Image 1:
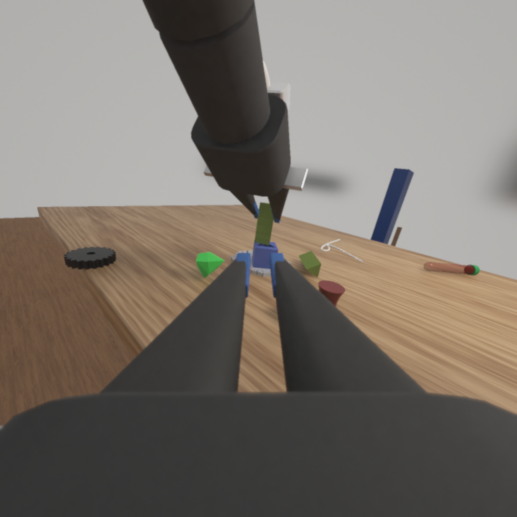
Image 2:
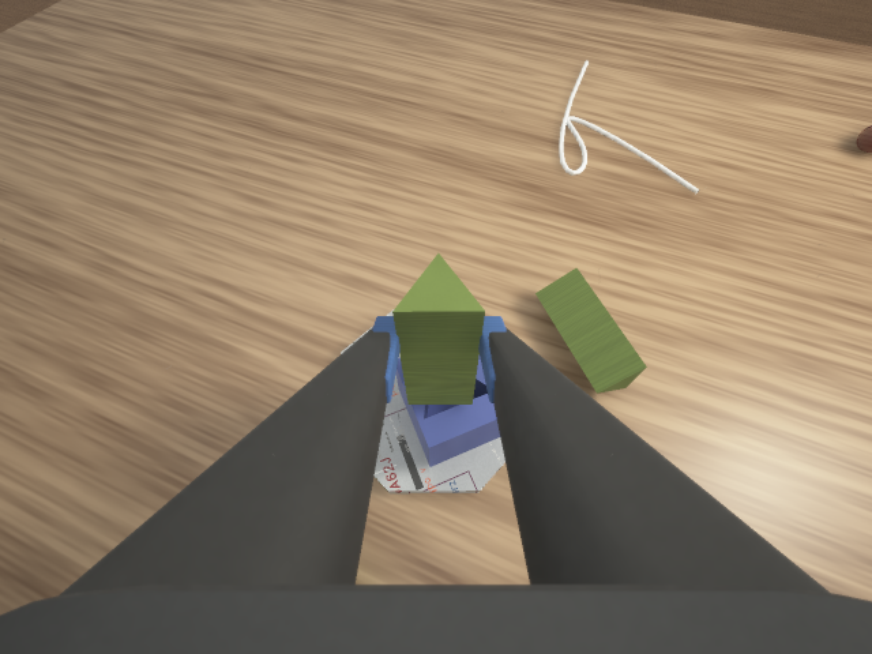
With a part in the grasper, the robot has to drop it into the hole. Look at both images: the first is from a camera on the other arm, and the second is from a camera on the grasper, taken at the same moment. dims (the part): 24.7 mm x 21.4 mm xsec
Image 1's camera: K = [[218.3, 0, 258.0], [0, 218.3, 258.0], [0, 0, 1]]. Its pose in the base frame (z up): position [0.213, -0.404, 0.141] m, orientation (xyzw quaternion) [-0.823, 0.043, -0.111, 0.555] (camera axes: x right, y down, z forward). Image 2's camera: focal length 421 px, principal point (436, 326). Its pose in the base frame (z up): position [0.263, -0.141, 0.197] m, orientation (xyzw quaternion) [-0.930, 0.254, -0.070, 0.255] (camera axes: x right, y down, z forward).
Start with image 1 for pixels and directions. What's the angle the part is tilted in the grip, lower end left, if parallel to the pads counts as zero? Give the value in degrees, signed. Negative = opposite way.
-1
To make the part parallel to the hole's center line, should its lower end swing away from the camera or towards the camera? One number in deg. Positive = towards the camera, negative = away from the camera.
-4
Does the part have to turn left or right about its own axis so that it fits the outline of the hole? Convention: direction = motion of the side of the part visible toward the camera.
right
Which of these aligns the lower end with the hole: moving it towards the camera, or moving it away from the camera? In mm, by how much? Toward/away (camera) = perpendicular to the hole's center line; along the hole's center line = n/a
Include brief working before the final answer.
Image 1: lower end at (263, 242), hole at (265, 244)
Image 2: lower end at (440, 387), hole at (450, 385)
Let g be the gap along the axis, d the offset away from image 1's camera, and s the offset to the right in image 1
s ≈ -4.5 mm
In image 1 it looks 2.2 mm out along the axis: 0.96 g + 0.3 d = 2.2
In image 2 it looks -1.2 mm out along the axis: 0.39 g + 0.86 d + 0.32 s = -1.2
Solving: g = 2.6 mm, d = -0.9 mm
=> away, 0.9 mm
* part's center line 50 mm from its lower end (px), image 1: (268, 210)
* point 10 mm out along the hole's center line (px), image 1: (266, 238)
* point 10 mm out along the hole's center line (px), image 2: (451, 375)
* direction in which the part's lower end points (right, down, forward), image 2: [0.01, 0.56, 0.83]
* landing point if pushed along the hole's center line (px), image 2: (440, 390)
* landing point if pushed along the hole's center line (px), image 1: (262, 244)
